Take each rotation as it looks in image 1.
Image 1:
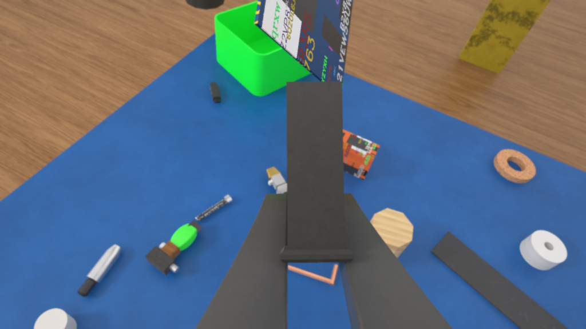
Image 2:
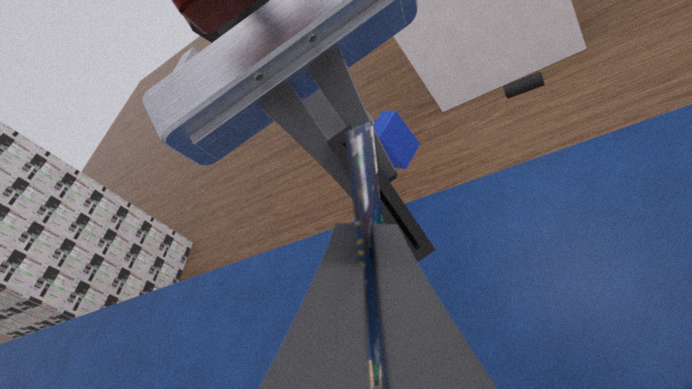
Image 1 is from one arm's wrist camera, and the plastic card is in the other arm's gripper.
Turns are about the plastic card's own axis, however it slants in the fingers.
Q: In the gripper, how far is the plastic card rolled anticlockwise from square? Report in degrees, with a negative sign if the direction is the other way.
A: -8
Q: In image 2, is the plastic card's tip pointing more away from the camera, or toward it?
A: Away
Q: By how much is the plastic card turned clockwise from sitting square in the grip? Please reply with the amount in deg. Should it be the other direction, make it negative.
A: +8
